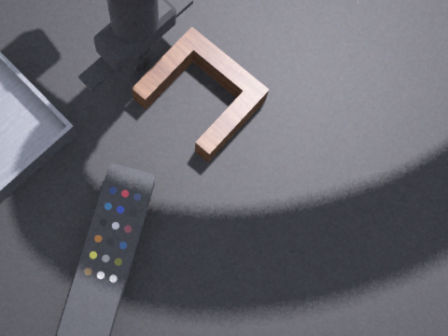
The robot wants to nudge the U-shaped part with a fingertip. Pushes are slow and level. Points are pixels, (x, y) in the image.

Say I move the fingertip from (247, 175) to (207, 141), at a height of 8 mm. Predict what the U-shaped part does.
It slides, and turns clockwise by about 10° (seen from above).
